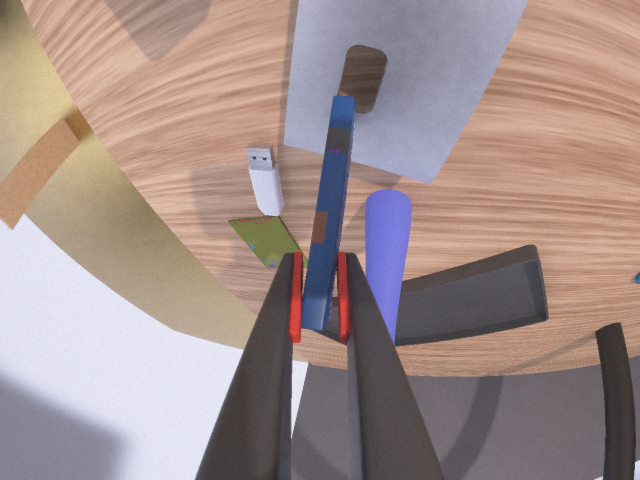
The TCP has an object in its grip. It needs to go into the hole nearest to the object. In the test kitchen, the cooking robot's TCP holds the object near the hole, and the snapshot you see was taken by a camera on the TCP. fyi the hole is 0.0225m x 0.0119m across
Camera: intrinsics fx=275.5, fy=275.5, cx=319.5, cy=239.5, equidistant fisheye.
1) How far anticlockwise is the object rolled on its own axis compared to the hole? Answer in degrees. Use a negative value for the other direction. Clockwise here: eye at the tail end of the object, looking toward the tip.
10
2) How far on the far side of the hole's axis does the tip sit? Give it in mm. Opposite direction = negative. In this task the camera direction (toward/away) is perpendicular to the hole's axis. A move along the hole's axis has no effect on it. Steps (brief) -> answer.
Tip at (345, 110), hole at (360, 80)
Gap along the axis ≈ 3.8 mm
Pushed straight in, it lands at (346, 105)
Its miss has a component of 27.5 px further from the camera
Scale that way ≈ 2.86 px/mm
Offset = 27.5 / 2.86 = 9.6 mm
=> 9.6
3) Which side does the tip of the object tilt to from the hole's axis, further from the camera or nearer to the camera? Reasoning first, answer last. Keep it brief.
If it were straight, the object would be seen about 28° from end-on
It's seen about 56° from end-on
Its tail end leans 56 - 28 = 28° further from the camera, so its tip points nearer to the camera
=> Nearer
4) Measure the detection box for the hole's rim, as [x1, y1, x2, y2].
[334, 41, 390, 116]
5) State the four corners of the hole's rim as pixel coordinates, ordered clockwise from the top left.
(348, 41), (390, 53), (370, 116), (334, 107)
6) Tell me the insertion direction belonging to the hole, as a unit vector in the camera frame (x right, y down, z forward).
[0.19, -0.80, 0.56]
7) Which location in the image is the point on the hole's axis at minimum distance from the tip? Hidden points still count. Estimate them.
(359, 85)
